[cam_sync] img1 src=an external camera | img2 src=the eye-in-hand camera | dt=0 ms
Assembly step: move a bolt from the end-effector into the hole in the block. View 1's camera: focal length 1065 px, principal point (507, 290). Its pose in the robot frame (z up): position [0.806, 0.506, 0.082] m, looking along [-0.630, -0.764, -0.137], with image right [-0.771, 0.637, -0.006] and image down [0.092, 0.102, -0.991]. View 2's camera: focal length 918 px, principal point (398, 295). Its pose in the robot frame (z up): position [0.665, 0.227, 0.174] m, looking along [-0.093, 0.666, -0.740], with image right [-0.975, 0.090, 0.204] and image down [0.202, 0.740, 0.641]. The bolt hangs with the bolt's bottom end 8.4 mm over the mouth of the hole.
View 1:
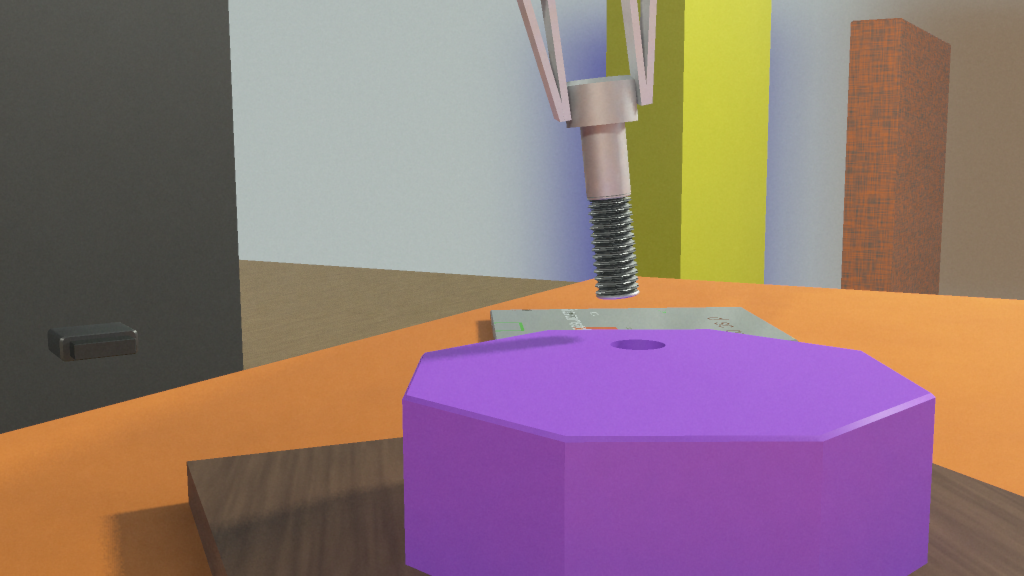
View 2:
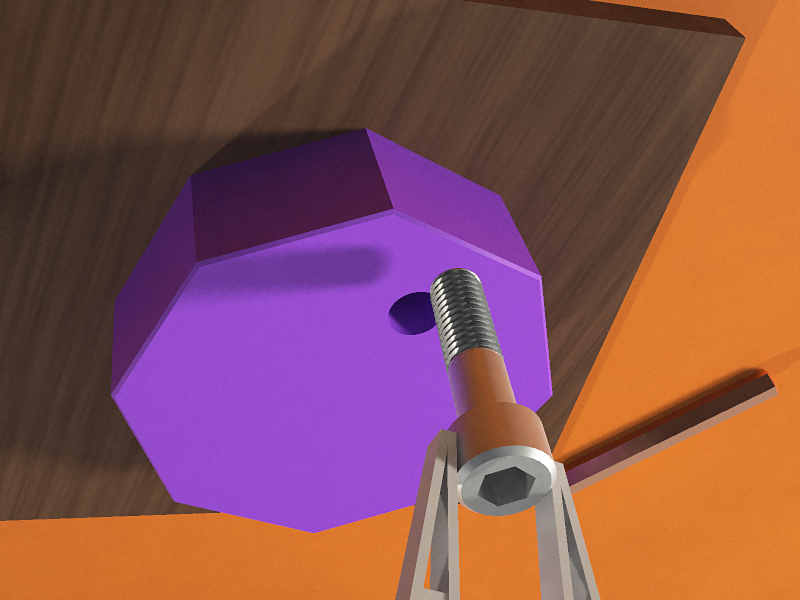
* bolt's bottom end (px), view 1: (617, 295)
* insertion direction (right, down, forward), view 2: [-0.20, -0.64, 0.74]
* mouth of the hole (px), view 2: (415, 313)
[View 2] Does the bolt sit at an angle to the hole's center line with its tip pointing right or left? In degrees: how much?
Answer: right, 5°
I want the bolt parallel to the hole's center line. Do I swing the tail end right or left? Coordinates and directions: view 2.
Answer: right
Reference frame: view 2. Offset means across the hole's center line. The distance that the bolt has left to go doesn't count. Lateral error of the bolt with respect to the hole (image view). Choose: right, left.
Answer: Right
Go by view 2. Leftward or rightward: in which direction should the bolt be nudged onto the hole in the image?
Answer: Leftward
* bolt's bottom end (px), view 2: (455, 287)
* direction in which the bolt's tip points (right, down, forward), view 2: [-0.11, -0.62, 0.78]
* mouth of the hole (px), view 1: (637, 344)
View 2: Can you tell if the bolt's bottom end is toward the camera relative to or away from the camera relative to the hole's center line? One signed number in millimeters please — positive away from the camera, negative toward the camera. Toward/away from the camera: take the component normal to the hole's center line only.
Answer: -11.0
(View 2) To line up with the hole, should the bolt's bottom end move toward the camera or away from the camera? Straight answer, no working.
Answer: away
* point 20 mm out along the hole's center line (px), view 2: (439, 384)
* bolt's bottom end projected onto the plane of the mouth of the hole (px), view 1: (617, 333)
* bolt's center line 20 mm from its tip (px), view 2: (473, 360)
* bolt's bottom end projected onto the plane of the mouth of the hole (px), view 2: (444, 260)
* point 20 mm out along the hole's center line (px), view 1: (638, 249)
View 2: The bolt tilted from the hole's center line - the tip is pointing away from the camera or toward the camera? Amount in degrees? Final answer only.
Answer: away, 4°
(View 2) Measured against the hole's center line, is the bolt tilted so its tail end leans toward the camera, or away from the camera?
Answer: toward
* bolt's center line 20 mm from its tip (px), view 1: (609, 205)
